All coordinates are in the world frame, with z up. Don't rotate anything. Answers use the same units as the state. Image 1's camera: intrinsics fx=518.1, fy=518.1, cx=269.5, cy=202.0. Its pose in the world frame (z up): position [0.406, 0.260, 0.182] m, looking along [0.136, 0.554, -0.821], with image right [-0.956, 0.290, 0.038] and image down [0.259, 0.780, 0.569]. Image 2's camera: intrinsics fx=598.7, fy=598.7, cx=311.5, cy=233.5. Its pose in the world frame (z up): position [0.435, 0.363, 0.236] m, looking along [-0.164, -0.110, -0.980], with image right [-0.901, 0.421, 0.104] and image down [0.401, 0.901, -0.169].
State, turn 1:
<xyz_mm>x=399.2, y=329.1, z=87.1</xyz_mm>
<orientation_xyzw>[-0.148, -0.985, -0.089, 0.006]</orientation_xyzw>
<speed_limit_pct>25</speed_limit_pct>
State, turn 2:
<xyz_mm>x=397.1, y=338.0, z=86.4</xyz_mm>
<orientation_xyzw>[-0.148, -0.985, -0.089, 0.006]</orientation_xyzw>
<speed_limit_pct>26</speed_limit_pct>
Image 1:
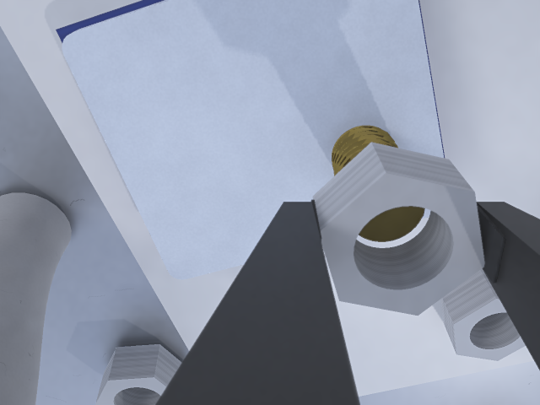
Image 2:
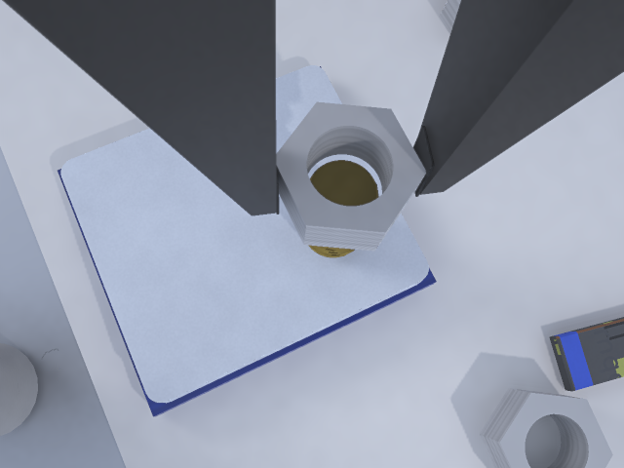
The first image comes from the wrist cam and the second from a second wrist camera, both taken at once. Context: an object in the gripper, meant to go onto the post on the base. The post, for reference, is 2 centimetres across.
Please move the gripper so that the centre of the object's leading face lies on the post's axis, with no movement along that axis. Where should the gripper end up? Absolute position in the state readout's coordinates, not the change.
x=397.2, y=338.1, z=86.4
